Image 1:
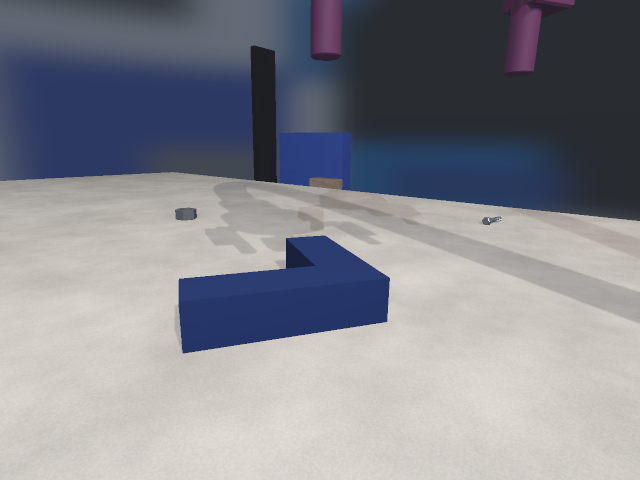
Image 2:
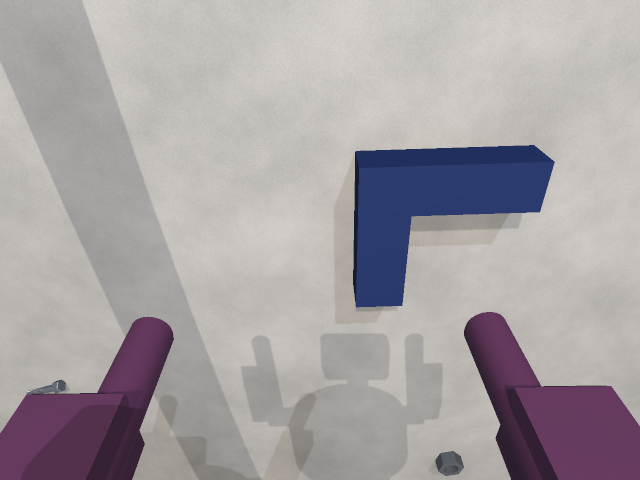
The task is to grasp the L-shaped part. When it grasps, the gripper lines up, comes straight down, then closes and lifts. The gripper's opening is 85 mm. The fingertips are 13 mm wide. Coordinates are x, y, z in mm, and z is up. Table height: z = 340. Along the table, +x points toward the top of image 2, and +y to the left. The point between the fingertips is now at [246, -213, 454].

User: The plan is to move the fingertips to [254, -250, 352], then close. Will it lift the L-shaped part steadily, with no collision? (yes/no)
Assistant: no

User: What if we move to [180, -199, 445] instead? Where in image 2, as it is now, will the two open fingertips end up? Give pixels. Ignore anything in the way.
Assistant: [176, 434] and [391, 431]

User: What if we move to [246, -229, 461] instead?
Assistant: [224, 350] and [529, 346]
